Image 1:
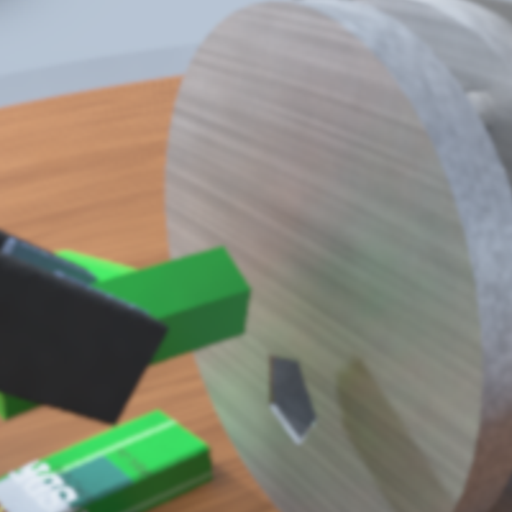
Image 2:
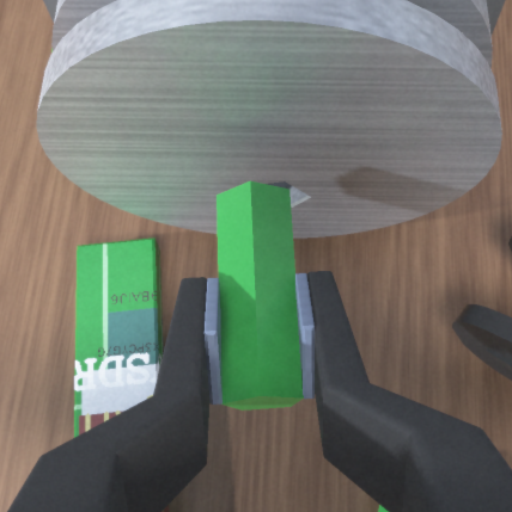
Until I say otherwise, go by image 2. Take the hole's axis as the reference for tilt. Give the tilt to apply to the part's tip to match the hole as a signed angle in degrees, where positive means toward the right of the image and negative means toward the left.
+5°
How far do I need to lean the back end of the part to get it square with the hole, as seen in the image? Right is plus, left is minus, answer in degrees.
-5°
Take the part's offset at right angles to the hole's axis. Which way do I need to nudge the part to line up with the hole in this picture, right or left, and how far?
Right, 4 mm
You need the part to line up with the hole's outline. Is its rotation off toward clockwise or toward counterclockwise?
It's off toward counterclockwise.
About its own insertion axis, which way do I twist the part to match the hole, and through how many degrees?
Clockwise, through 21 degrees.
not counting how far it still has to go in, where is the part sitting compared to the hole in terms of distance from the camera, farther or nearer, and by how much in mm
nearer, 18 mm
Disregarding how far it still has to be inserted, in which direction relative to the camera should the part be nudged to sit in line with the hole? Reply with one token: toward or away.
away
